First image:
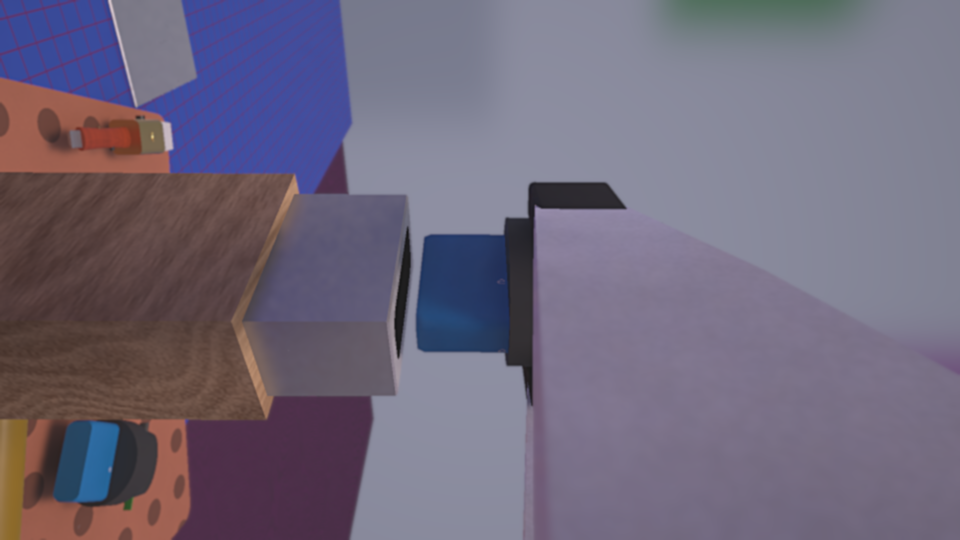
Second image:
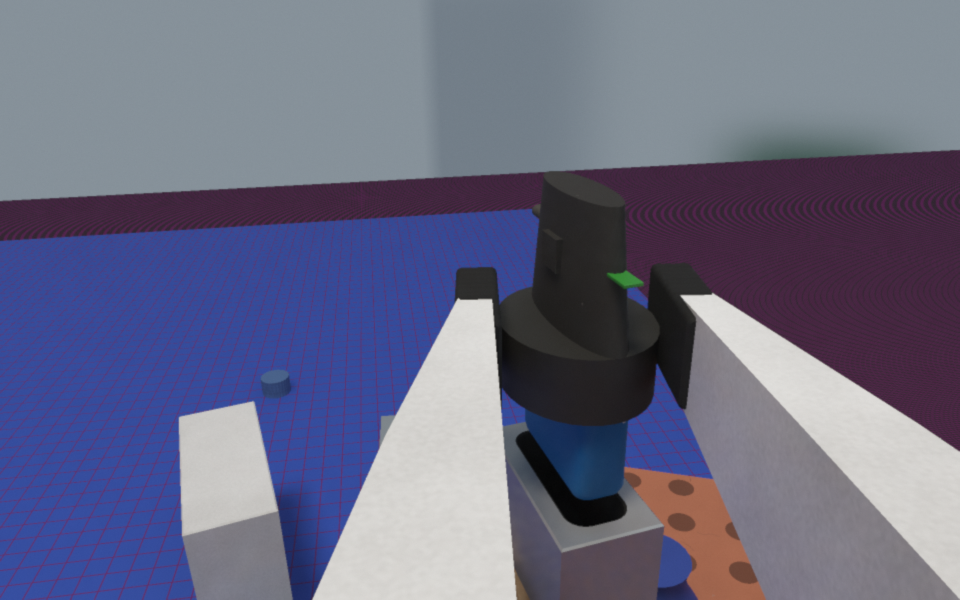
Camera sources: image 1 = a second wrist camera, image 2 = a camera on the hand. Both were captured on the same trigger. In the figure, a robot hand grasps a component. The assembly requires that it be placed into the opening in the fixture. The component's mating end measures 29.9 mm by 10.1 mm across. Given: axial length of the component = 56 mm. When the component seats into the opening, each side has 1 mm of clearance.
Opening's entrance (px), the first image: (403, 288)
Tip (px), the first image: (421, 289)
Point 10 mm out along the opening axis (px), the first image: (450, 288)
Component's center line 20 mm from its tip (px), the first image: (514, 290)
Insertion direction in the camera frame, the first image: [-1.00, 0.00, -0.01]
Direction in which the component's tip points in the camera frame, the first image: [-1.00, 0.00, -0.01]
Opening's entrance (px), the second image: (567, 471)
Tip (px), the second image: (570, 454)
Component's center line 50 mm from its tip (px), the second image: (579, 219)
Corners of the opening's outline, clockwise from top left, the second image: (512, 434), (562, 424), (632, 514), (573, 529)
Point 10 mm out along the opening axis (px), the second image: (568, 430)
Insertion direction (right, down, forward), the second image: [0.02, 0.92, 0.39]
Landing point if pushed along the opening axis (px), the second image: (569, 468)
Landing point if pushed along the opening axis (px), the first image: (404, 289)
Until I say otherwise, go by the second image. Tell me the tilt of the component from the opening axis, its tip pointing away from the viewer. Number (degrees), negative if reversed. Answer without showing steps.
0.0
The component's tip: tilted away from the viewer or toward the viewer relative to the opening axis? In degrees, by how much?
0.0°
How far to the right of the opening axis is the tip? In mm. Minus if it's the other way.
0.5
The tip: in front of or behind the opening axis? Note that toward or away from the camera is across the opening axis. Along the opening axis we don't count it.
Behind
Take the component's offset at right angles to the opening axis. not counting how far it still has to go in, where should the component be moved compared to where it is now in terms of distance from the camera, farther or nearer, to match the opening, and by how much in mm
nearer, 0.8 mm
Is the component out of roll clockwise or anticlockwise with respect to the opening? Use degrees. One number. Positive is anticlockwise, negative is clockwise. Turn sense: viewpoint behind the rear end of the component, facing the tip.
0.0
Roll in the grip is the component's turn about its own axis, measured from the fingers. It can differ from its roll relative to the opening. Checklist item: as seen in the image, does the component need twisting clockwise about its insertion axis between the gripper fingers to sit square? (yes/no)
Yes
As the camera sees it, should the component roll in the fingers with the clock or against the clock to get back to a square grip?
with the clock
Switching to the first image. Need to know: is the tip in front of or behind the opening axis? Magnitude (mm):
Behind, 0.9 mm
